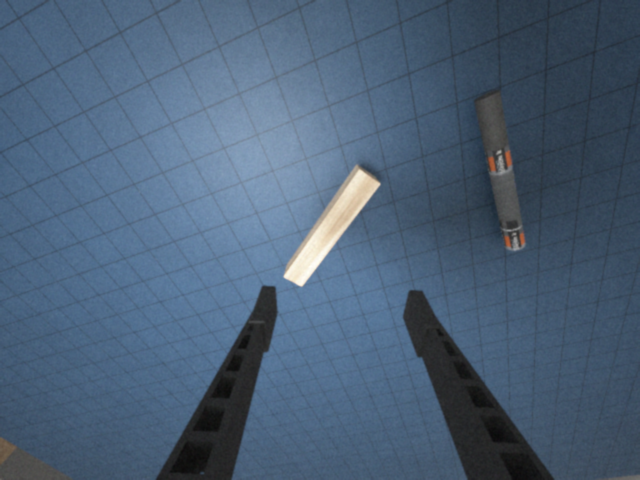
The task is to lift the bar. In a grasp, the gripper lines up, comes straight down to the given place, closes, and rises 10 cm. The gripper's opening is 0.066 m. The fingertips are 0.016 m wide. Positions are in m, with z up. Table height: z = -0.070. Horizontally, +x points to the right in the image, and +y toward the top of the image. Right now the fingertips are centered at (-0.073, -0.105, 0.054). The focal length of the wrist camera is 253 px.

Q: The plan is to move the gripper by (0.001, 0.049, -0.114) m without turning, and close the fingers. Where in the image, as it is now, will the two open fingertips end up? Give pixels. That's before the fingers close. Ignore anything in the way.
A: (297, 161) and (377, 163)

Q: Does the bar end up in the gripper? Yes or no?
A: No

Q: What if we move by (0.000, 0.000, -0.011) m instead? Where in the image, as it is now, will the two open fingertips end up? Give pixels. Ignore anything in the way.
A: (280, 286) and (399, 290)

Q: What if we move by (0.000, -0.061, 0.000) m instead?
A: (284, 376) and (390, 379)

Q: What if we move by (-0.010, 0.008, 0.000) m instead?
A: (256, 288) and (387, 291)

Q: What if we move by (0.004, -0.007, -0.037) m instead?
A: (294, 270) and (394, 273)

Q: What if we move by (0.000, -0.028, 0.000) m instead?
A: (280, 339) and (397, 342)

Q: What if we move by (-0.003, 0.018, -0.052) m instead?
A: (283, 226) and (382, 229)

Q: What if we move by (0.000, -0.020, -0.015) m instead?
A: (283, 309) and (393, 312)

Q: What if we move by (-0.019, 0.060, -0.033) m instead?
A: (243, 167) and (368, 170)
